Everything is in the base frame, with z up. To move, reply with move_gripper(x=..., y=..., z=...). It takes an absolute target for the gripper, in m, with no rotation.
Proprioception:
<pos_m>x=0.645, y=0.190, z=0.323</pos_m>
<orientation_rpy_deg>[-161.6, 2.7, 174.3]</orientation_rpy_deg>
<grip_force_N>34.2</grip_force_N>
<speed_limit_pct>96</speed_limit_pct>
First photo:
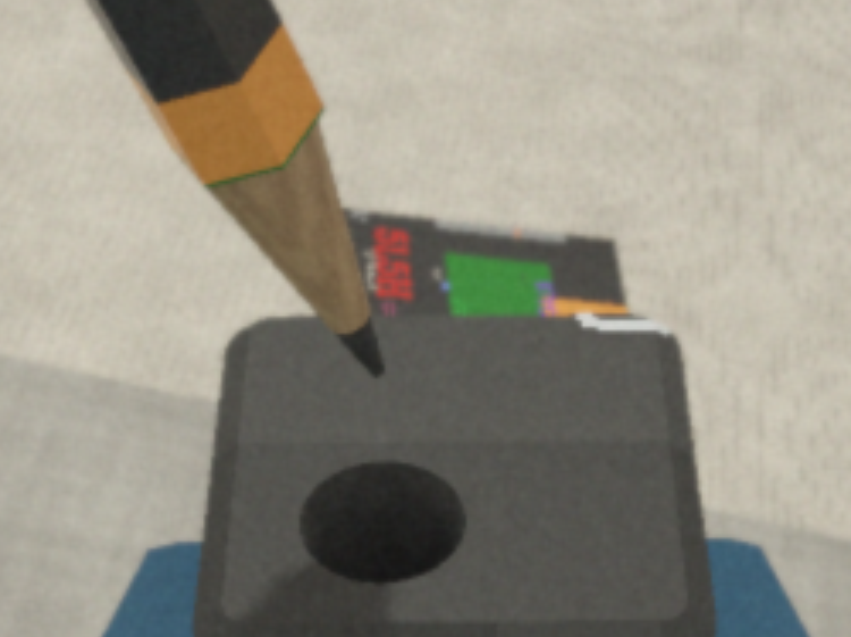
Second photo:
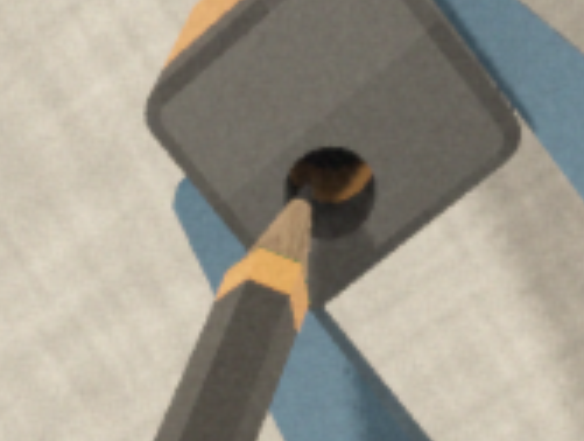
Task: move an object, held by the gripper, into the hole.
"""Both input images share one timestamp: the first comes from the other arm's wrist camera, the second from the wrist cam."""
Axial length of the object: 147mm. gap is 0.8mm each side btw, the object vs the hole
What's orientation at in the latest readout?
[-161.6, 2.7, 174.3]
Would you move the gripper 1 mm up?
move_gripper(x=0.645, y=0.190, z=0.324)
